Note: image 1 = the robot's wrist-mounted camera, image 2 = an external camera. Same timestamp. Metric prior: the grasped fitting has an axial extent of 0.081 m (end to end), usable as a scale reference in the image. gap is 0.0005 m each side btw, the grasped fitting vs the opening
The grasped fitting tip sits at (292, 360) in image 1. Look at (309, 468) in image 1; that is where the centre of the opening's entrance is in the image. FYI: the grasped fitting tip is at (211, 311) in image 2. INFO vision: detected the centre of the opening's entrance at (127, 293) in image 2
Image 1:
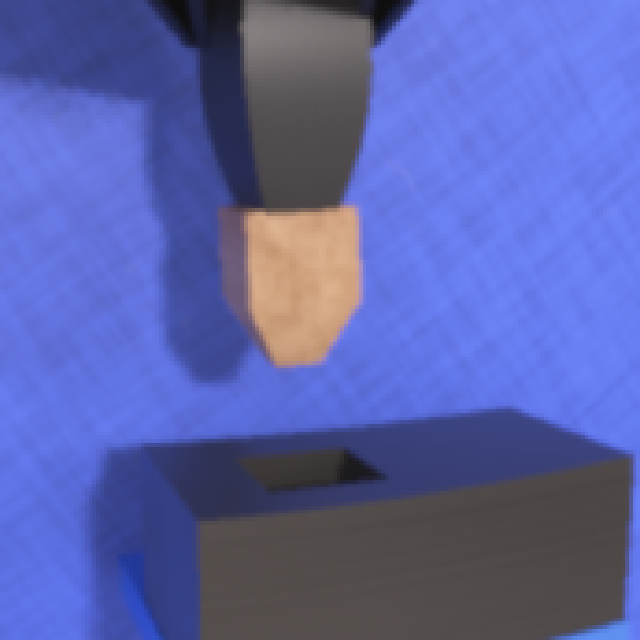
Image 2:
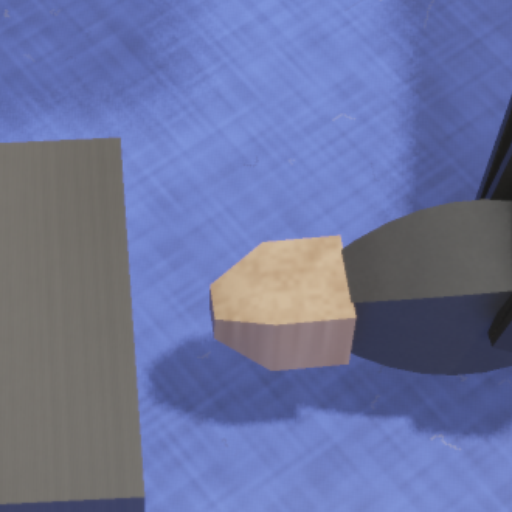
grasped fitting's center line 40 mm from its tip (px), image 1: (278, 46)
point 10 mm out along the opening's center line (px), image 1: (309, 391)
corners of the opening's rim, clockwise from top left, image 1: (233, 457), (343, 447), (390, 478), (269, 493)
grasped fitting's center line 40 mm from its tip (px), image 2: (478, 287)
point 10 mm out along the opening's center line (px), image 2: (196, 289)
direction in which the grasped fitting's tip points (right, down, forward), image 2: [-1.00, 0.09, -0.03]
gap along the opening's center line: 12.5 mm
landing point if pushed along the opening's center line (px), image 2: (127, 316)
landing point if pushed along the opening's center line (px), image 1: (292, 454)
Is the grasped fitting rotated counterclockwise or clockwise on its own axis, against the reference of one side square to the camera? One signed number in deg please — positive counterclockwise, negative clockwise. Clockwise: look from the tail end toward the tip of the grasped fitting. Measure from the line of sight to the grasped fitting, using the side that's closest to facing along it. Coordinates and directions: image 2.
-29
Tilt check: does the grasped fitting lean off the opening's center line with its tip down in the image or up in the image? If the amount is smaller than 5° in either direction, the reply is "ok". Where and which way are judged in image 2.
ok
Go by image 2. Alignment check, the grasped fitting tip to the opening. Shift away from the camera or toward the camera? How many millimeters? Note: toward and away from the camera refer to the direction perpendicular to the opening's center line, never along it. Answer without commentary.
toward, 5.9 mm
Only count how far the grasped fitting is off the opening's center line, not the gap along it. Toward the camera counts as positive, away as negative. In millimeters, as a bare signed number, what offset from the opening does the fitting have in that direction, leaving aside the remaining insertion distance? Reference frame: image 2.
-5.9
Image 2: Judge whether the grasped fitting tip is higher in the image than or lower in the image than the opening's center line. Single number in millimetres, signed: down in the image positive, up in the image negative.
3.3
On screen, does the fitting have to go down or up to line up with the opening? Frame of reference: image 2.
Up
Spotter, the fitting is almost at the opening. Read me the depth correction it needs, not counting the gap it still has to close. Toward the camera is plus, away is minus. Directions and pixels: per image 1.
+6.4 mm
